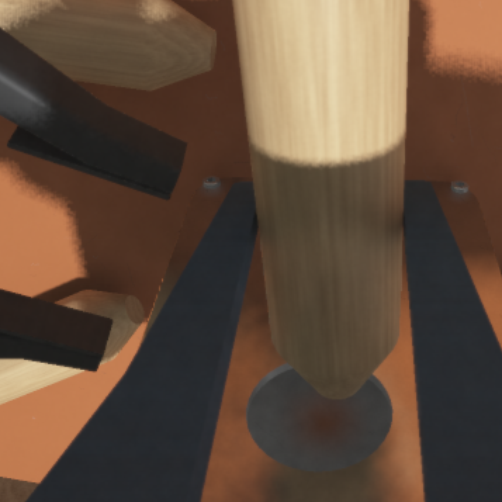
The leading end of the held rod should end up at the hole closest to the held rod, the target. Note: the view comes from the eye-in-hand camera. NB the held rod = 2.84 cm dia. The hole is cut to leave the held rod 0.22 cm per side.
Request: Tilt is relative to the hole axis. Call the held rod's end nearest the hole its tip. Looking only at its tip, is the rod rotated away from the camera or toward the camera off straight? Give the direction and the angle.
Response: Away from the camera, 2°
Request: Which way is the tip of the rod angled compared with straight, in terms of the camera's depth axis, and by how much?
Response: Away from the camera, 2°
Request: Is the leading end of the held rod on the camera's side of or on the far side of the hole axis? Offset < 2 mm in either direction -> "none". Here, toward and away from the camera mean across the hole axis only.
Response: Far side
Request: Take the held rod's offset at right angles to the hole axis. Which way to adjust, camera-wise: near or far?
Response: Near.
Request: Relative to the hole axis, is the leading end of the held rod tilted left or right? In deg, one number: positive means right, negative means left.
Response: 3
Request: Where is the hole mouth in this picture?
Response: (319, 409)
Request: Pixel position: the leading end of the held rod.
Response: (337, 380)
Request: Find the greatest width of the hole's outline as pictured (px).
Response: 146
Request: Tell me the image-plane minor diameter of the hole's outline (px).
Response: 114
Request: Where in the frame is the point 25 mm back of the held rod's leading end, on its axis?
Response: (334, 299)
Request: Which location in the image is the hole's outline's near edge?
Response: (317, 471)
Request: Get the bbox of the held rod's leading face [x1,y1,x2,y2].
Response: [313, 362, 361, 399]
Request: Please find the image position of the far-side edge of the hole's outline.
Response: (321, 356)
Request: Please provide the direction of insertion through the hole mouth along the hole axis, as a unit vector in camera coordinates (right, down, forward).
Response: [-0.02, 0.85, 0.53]
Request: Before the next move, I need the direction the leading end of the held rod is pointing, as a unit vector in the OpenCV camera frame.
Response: [0.02, 0.83, 0.56]
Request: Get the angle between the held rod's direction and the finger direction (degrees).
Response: 90
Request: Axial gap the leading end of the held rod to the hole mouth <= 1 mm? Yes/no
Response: Yes
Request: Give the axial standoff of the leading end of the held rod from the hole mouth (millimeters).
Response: 0.5
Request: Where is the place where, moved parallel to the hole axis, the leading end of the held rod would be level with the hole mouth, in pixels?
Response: (337, 381)
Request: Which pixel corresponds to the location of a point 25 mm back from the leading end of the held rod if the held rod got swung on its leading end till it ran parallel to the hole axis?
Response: (339, 297)
